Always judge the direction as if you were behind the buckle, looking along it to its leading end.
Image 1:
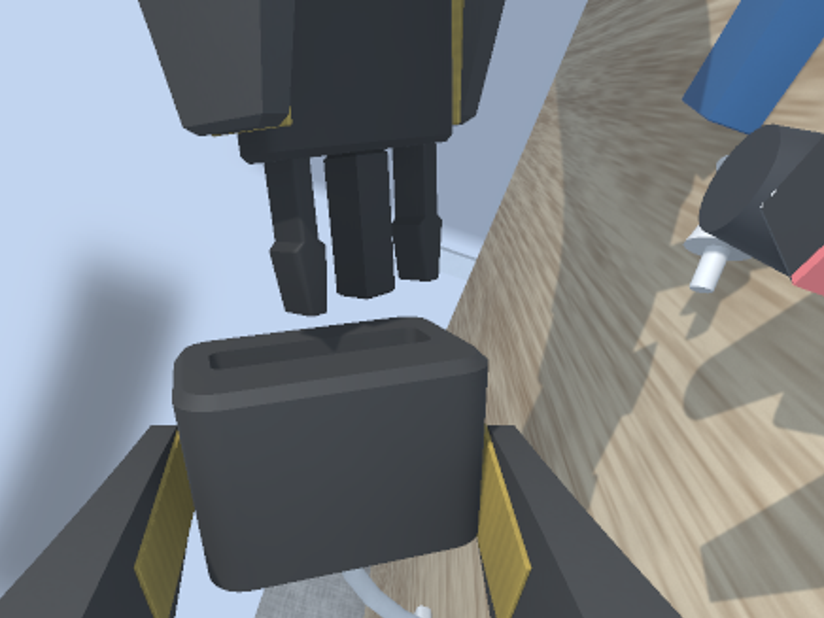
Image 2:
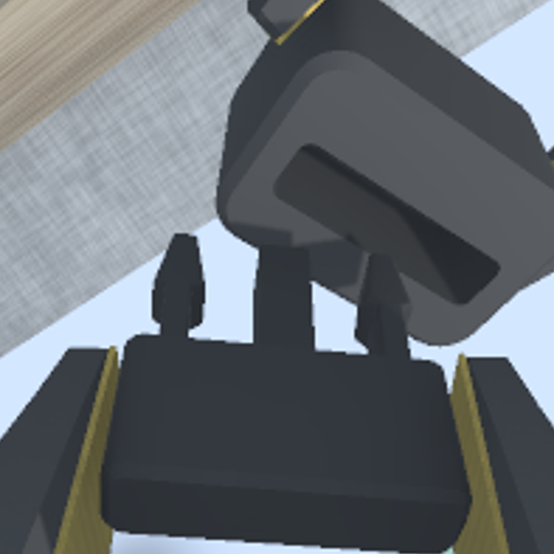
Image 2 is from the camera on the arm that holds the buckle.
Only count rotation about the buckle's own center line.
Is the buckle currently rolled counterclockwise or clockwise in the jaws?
clockwise
